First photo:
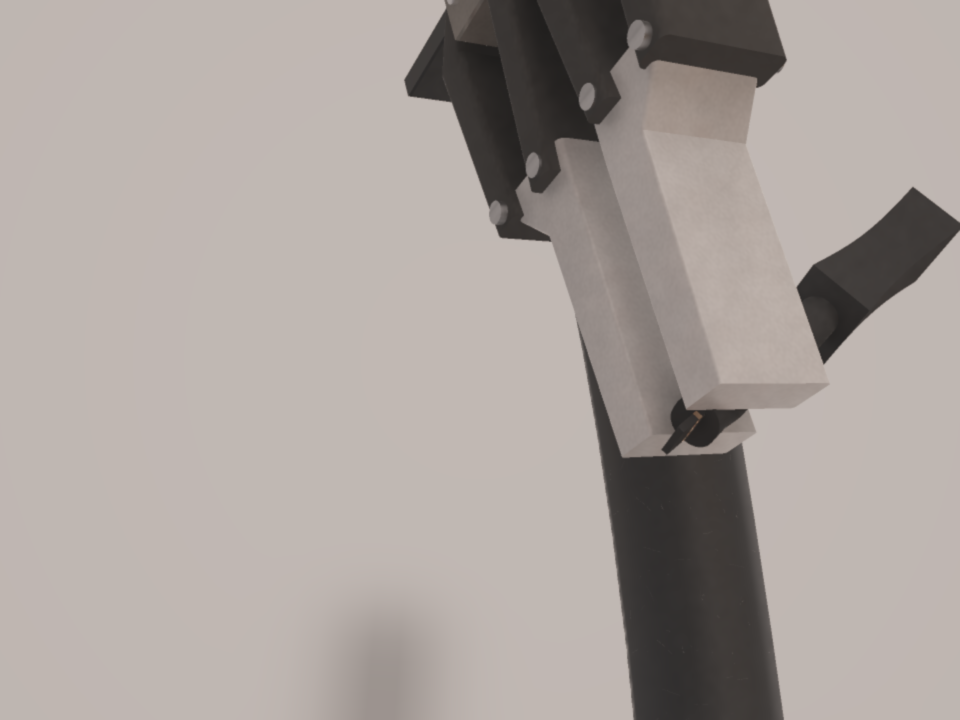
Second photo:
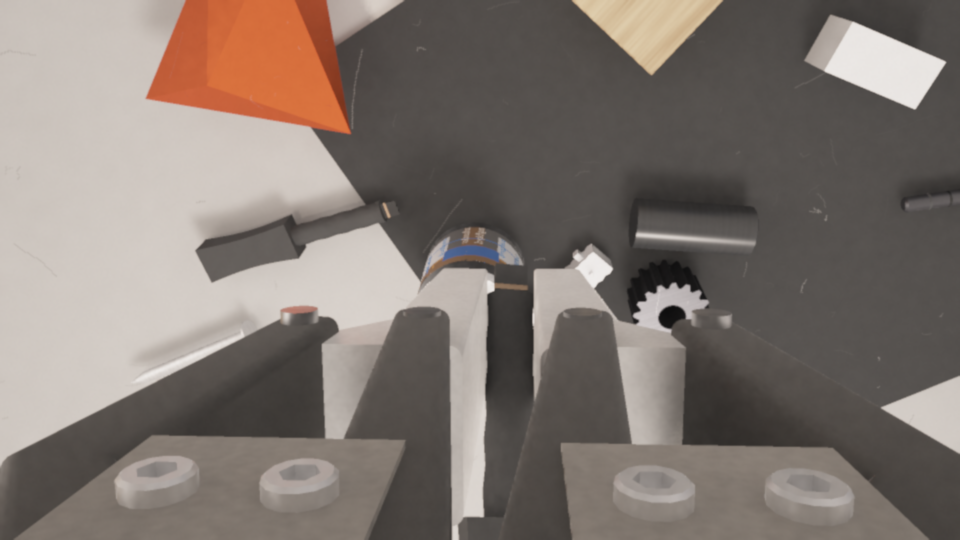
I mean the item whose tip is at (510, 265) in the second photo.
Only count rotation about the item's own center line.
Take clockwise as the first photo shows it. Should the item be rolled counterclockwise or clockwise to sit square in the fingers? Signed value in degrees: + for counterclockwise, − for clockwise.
-12
